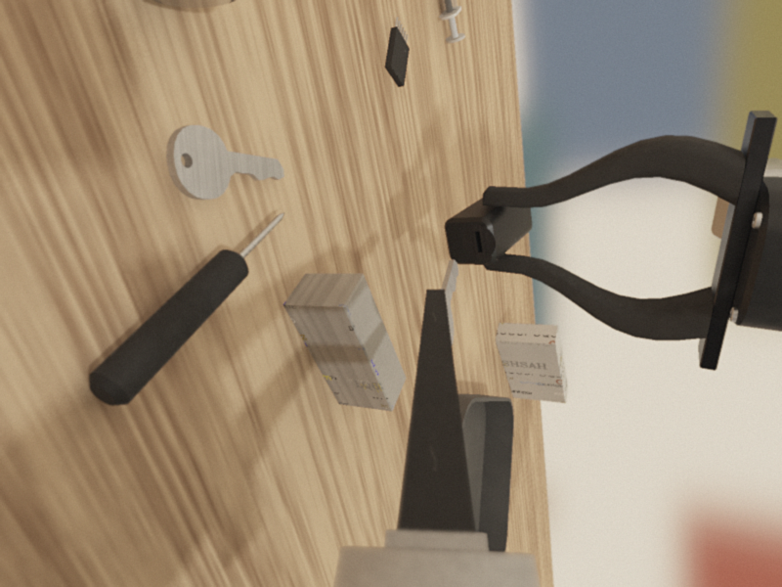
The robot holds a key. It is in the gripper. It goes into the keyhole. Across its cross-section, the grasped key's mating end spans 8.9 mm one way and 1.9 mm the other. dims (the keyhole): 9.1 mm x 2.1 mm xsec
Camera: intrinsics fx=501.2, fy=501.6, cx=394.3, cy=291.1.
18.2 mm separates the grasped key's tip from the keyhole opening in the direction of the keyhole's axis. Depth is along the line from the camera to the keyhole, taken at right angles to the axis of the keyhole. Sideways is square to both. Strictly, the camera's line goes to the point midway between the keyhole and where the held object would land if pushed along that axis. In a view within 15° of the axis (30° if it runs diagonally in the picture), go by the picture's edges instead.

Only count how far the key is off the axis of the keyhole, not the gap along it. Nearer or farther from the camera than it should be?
farther

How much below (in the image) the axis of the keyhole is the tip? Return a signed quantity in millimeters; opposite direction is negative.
2

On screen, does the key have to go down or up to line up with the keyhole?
Up

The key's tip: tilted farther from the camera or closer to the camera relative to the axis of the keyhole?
Farther

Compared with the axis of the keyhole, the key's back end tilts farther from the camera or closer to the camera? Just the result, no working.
Closer

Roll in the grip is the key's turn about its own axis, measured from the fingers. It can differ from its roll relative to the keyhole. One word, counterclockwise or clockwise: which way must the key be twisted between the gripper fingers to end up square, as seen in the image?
clockwise

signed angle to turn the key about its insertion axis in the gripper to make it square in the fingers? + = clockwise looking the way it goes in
+14°

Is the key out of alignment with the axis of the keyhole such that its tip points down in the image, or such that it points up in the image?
Up

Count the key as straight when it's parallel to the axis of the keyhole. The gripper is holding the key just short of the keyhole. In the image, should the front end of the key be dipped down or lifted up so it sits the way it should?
down
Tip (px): [455, 266]
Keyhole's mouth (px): [478, 241]
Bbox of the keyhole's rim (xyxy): [474, 231, 482, 252]
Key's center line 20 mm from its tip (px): [448, 293]
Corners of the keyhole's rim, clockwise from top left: [474, 231], [479, 231], [482, 252], [478, 252]
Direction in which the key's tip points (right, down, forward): [0.23, -0.53, 0.81]
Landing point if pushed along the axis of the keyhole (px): [475, 249]
